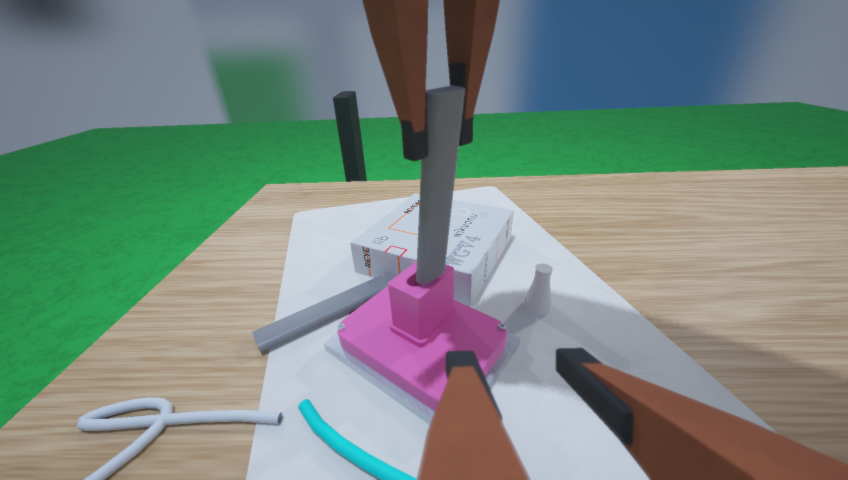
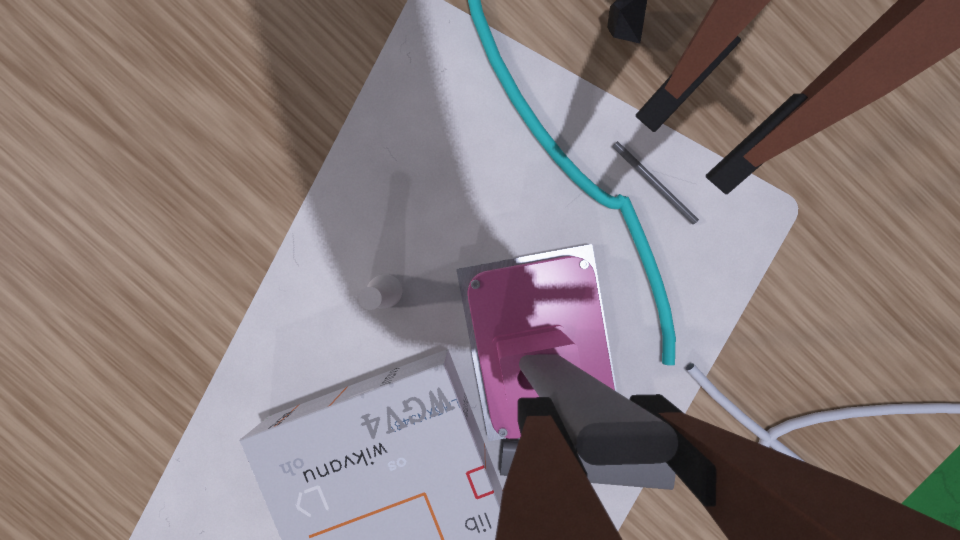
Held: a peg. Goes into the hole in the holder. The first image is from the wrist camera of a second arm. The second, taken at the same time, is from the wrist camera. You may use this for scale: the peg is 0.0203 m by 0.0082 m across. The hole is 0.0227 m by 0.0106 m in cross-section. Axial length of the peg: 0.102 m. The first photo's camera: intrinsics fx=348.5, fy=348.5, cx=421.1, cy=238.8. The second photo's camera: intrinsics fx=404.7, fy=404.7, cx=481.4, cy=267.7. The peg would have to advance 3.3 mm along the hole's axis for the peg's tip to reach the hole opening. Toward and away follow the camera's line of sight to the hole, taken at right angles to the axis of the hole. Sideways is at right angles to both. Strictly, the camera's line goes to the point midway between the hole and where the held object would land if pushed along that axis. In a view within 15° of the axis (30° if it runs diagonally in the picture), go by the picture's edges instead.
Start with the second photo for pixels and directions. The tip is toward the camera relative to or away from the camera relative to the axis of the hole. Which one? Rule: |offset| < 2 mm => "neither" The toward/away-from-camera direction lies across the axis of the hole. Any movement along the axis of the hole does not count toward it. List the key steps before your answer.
The second photo: tip at (541, 363), hole at (542, 376)
The first photo: tip at (430, 275), hole at (421, 275)
Let g be the gap along the axis, d the offset away from the second photo's camera, and s the offset to the right in the second photo
s ≈ 2.2 mm
In the second photo it looks -4.8 mm out along the axis: 0.34 g + 0.94 d - 0.02 s = -4.8
In the first photo it looks 0.0 mm out along the axis: 0.8 g + 0.22 d - 0.55 s = 0.0
Solving: g = 3.2 mm, d = -6.2 mm
Answer: toward
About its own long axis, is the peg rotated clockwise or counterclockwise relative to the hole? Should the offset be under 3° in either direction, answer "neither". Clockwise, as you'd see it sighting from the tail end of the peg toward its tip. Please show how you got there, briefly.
Across its tip, its midline runs from (541, 354) to (541, 373)
Matched to the hole, that would run from (539, 354) to (543, 372)
So it's rolled about 9° clockwise
Answer: clockwise
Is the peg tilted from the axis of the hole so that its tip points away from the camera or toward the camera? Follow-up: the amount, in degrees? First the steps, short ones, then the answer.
Tip at (541, 363)
50 mm back along its center line: (567, 387)
If it were straight, that would be at (566, 408)
The difference has a component of 17.1 px toward the camera
At about 3.02 px/mm, that's 17.1 / 3.02 = 5.7 mm
Its tail end leans asin(5.7 / 50) = 7° that way, so its tip points away from the camera
Answer: away, 7°
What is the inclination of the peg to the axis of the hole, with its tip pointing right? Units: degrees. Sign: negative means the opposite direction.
-4
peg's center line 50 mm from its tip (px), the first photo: (436, 200)
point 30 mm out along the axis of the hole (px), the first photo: (419, 231)
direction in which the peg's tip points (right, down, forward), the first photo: [-0.04, 0.80, 0.59]
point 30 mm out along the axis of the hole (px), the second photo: (555, 400)
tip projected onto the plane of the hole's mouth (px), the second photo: (540, 361)
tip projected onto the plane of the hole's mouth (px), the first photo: (430, 279)
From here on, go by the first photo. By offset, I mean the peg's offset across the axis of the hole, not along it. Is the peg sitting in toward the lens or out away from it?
in
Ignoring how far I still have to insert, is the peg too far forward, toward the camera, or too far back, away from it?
It's too far forward.
